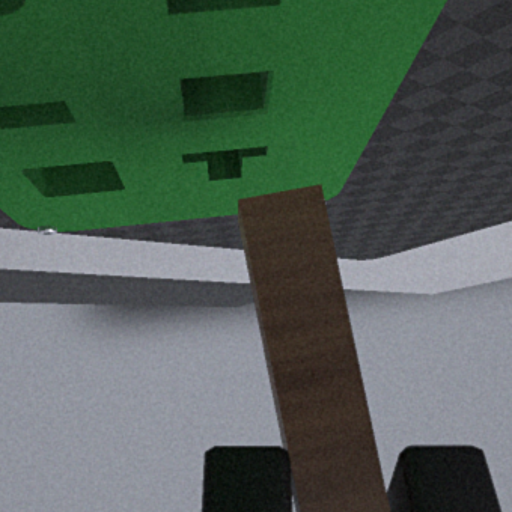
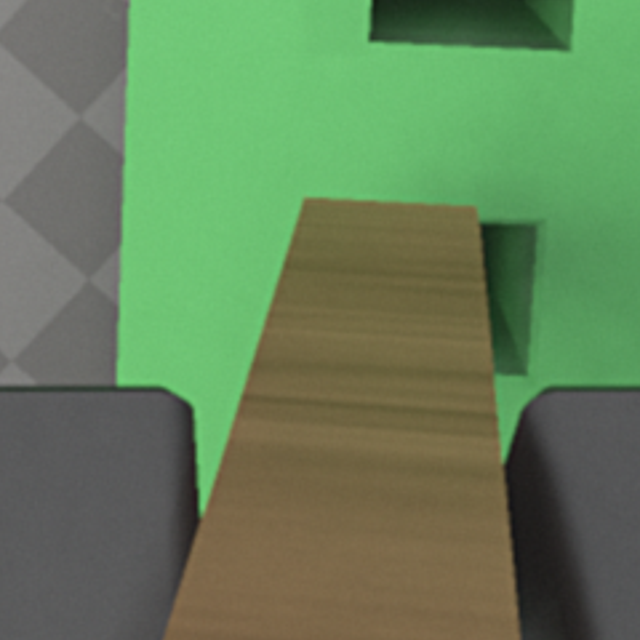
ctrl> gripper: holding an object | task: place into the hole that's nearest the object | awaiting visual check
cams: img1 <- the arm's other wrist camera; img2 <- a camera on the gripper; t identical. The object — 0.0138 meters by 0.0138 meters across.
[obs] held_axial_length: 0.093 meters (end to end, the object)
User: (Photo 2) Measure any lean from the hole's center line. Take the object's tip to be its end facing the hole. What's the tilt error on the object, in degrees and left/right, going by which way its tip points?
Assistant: 4° right
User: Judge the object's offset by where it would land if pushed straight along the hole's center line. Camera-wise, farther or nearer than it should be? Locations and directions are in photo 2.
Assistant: Nearer
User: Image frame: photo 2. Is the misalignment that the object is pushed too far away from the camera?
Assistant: No
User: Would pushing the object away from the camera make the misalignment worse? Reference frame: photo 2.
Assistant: No
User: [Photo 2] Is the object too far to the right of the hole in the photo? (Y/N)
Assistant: N
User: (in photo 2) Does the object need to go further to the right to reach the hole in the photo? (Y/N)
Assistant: Y
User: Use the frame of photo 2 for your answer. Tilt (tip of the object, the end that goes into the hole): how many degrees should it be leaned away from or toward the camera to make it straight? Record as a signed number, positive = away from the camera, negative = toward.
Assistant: -2°
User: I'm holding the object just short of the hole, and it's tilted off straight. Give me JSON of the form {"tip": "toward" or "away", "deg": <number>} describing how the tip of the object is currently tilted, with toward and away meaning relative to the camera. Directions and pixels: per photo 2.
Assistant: {"tip": "away", "deg": 2}
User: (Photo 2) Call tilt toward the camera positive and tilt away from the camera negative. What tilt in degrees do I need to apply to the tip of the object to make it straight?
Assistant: +2°
